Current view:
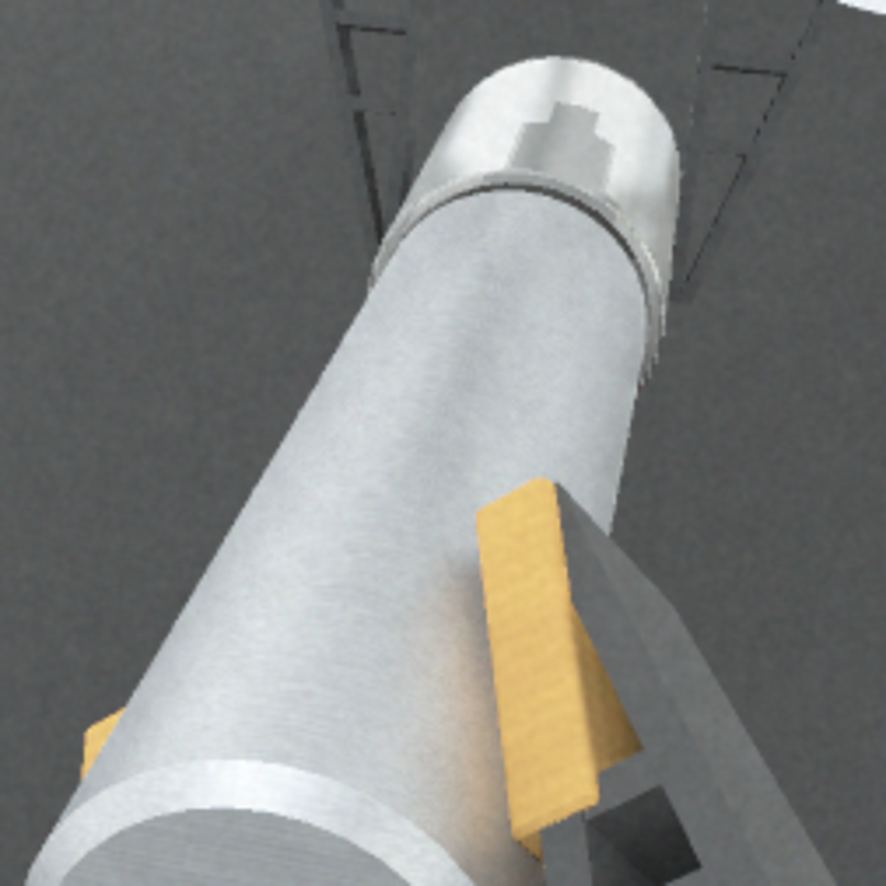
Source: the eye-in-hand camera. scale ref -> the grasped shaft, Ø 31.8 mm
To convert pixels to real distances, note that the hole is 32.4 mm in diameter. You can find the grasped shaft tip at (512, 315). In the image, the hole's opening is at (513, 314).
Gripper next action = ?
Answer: It's lined up and straight, so guide it straight in.
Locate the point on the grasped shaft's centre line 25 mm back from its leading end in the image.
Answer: (484, 390)
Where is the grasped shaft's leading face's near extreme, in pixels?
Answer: (546, 208)
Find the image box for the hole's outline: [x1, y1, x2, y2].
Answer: [379, 183, 651, 439]
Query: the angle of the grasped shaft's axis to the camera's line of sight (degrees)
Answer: 20 deg
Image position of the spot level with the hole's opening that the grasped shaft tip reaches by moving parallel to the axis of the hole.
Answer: (512, 314)
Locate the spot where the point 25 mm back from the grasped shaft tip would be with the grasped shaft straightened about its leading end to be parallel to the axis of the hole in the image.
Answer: (487, 394)
